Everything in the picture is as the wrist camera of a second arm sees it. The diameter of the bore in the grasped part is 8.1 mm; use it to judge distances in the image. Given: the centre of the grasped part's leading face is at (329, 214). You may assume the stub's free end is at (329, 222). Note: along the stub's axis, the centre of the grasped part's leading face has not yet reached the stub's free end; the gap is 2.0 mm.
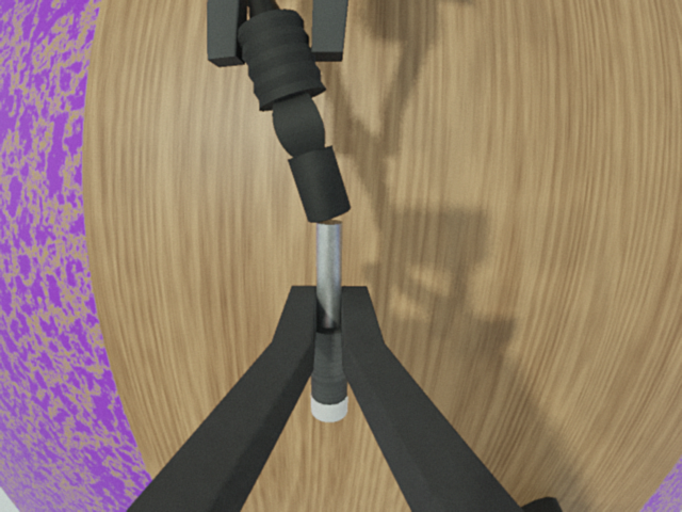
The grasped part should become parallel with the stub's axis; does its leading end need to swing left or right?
left
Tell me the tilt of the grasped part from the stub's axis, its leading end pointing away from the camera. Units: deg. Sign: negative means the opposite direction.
1
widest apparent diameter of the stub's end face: 27 px
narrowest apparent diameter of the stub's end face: 6 px
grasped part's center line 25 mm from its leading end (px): (302, 128)
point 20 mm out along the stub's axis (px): (329, 149)
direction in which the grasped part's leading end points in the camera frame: [0.29, 0.90, 0.31]
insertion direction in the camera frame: [-0.01, 0.95, 0.31]
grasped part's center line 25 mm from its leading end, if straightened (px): (330, 124)
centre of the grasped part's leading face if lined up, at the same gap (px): (329, 215)
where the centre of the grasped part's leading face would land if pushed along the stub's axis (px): (329, 222)
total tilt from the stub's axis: 18°
